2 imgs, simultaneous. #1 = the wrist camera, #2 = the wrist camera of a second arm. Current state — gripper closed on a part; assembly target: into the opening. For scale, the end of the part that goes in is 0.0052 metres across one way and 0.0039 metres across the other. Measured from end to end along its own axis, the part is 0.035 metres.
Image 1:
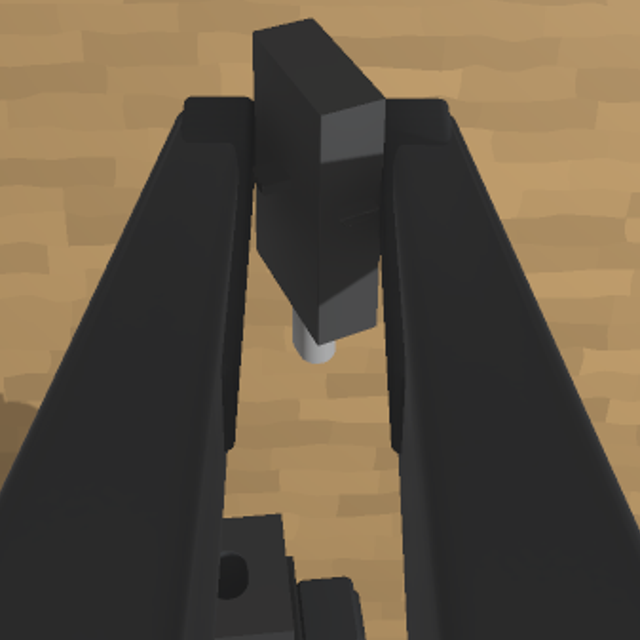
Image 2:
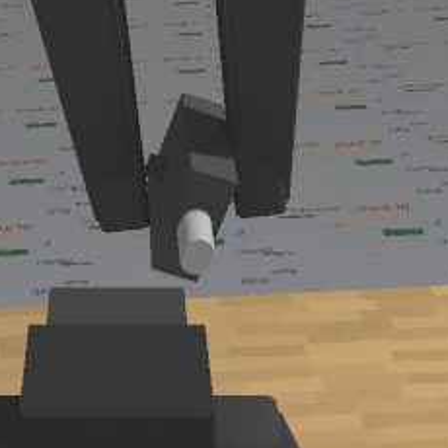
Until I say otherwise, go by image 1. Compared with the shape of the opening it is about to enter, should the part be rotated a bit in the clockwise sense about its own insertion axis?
Yes
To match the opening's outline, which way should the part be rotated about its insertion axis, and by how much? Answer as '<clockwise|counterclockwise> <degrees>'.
clockwise 19
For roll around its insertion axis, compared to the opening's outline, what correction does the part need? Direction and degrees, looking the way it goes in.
Clockwise 19°
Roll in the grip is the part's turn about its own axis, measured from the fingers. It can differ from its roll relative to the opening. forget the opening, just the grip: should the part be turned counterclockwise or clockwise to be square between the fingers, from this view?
clockwise
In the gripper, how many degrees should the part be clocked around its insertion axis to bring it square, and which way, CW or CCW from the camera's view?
26° CW
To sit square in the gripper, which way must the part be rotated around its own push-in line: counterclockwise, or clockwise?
It must be rotated clockwise, by 26 degrees.
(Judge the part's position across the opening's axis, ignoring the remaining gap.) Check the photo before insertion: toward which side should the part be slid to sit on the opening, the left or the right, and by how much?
The left, 10 mm
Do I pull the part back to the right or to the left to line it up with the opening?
left
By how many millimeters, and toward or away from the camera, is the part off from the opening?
5 mm away from the camera.
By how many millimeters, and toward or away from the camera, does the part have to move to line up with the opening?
5 mm toward the camera.
